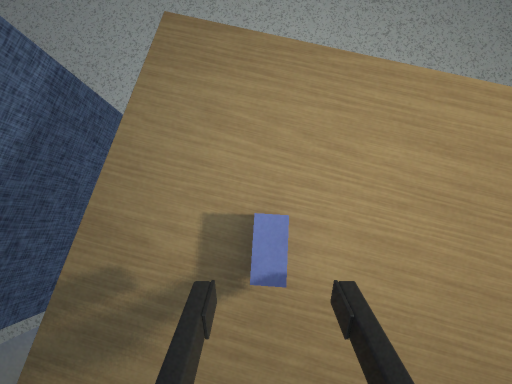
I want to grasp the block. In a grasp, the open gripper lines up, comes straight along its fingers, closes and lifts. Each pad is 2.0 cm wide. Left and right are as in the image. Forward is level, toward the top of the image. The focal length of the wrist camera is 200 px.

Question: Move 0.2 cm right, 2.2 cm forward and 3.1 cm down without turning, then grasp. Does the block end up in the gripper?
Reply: Yes
